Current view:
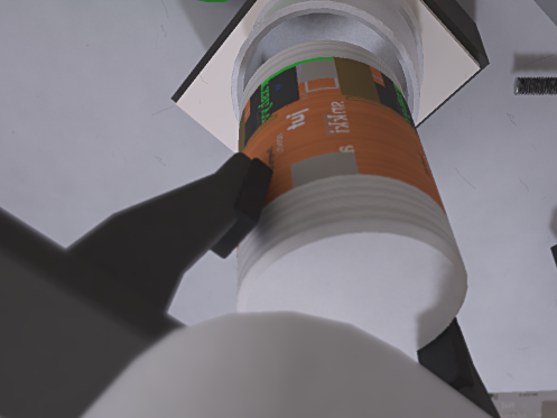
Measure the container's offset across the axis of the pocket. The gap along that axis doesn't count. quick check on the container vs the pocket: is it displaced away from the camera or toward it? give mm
toward the camera, 2.0 mm
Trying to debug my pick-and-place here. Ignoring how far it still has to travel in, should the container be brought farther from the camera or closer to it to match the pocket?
Farther
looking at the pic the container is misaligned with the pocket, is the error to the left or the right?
to the right
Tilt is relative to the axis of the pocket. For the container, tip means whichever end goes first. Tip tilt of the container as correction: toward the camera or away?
As correction, the tip should be tilted 6° away from the camera.
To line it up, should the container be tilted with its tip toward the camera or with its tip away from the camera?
Tilt it 6° with its tip away from the camera.
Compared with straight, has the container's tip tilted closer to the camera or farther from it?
Closer to the camera.
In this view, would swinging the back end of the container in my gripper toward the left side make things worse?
No
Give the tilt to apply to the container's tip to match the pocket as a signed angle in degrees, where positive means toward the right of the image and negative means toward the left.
+14°
